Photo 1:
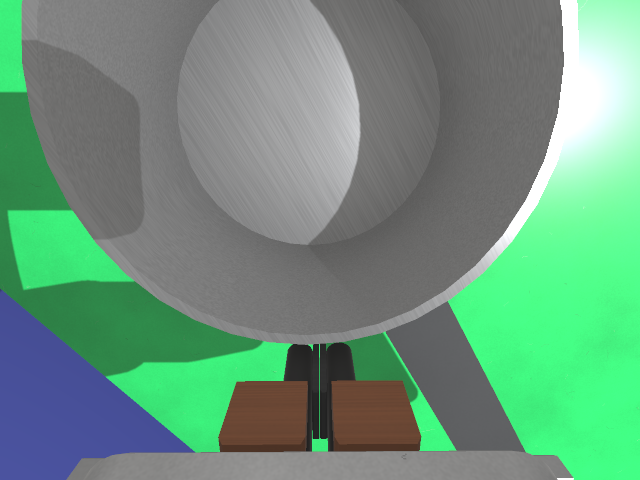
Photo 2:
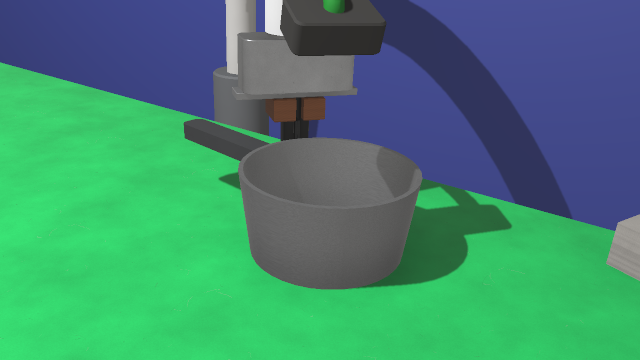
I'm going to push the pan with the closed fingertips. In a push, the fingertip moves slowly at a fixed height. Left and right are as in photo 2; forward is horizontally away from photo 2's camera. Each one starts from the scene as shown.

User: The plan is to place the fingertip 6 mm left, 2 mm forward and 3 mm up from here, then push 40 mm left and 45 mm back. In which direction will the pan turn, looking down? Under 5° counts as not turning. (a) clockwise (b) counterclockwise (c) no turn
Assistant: b

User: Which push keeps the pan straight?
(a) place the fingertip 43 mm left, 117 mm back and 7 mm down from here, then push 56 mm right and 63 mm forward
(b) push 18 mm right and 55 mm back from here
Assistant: (b)
